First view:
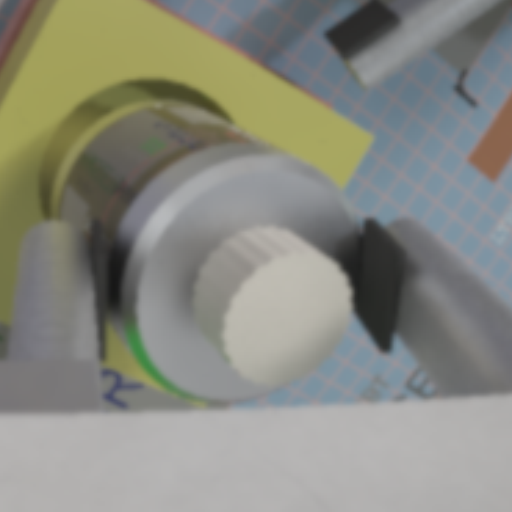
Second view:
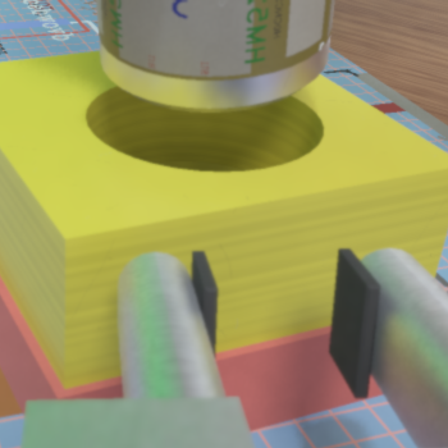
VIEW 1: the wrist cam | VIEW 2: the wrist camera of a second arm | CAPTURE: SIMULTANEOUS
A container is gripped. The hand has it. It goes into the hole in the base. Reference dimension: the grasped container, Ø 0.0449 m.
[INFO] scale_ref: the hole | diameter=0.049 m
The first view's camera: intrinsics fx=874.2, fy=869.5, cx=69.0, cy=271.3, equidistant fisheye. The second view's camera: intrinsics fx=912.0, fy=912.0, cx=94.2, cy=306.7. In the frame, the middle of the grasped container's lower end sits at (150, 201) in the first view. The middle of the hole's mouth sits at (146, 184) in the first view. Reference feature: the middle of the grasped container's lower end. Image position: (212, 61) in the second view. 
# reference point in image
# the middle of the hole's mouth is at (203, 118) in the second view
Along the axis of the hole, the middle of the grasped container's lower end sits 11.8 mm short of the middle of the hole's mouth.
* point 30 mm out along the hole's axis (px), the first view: (177, 228)
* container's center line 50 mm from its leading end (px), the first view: (255, 290)
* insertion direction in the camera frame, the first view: [-0.12, -0.38, 0.92]
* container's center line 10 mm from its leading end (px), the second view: (213, 13)
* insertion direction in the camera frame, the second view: [-0.02, 0.82, 0.57]
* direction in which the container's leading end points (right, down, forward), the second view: [0.07, 0.75, 0.66]
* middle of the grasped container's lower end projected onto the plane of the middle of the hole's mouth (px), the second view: (207, 116)
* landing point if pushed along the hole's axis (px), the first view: (140, 185)
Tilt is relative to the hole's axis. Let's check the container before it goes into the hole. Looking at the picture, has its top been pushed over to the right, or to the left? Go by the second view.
Left
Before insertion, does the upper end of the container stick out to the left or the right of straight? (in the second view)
left
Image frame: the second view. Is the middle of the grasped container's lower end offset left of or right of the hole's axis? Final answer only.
right
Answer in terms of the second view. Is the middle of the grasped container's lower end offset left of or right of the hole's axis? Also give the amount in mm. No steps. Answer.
right, 0.7 mm
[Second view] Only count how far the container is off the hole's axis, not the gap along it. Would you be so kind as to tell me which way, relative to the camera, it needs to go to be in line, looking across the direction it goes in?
Toward the camera
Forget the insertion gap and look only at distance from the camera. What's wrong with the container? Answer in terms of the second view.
Too far from the camera.
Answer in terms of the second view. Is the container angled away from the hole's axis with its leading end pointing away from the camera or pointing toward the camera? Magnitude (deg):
away, 7.2°
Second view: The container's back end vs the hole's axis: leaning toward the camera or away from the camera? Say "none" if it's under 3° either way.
toward
